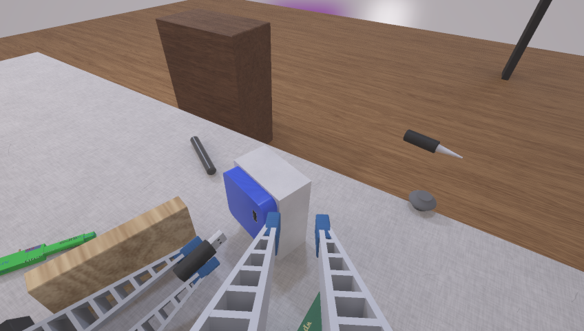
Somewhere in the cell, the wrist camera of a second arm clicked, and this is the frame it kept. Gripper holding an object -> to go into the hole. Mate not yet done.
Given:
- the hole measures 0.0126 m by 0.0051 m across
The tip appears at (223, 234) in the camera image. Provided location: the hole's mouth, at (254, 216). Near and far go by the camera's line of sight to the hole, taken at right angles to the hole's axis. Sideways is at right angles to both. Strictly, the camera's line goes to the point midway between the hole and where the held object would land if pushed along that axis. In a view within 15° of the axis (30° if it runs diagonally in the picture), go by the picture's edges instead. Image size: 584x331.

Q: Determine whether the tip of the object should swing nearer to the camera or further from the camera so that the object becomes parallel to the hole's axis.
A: Further
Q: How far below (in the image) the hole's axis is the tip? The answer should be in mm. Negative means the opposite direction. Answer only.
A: -0.8
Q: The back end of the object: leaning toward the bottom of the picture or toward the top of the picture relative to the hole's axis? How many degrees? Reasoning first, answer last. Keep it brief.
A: Tip at (223, 234)
30 mm back along its center line: (191, 263)
If it were straight, that would be at (186, 256)
The difference has a component of 8.7 px toward the bottom of the picture
At about 1.39 px/mm, that's 8.7 / 1.39 = 6.3 mm
Its back end leans asin(6.3 / 30) = 12° that way, so its tip points toward the top of the picture
=> Down, 12°
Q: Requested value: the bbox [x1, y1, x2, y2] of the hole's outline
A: [252, 209, 256, 222]
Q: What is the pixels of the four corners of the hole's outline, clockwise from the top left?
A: (252, 209), (256, 213), (256, 222), (253, 218)
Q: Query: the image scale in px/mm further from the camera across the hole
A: 0.4
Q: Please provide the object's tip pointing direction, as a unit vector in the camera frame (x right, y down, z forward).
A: [0.67, -0.62, 0.41]
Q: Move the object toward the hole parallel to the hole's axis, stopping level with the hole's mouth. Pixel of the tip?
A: (256, 213)
